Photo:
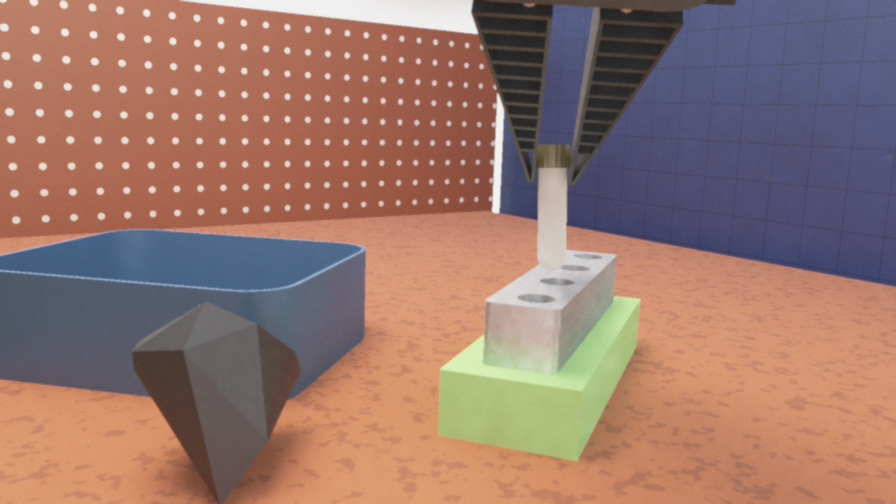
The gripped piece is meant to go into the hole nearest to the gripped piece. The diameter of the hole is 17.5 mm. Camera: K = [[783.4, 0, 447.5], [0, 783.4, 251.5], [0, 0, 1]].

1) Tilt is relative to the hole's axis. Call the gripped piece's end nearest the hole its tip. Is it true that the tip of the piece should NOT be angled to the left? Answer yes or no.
no

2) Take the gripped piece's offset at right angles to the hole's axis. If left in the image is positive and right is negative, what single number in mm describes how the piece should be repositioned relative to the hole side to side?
-3.2 mm

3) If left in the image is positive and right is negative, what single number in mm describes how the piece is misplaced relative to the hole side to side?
+3.2 mm

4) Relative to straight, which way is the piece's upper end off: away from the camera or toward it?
Its upper end is off away from the camera.
